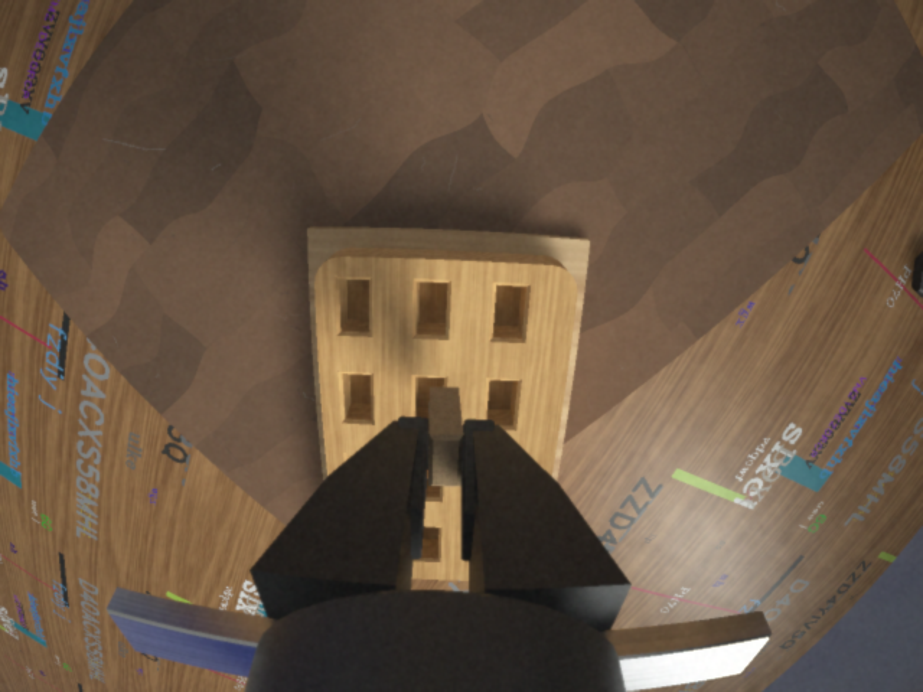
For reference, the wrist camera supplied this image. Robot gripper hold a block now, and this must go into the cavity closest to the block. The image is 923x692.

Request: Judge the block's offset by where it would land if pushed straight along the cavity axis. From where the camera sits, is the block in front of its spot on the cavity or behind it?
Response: in front
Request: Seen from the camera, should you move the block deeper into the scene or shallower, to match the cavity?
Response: Deeper
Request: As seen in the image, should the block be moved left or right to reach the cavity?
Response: Left
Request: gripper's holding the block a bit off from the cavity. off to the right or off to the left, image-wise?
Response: to the right
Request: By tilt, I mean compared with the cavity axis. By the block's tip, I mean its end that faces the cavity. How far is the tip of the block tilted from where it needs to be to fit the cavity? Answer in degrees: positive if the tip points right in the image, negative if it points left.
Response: -2.5°
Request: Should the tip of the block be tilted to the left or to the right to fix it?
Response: The tip should be tilted to the right.
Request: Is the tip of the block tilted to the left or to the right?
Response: The tip is tilted to the left.
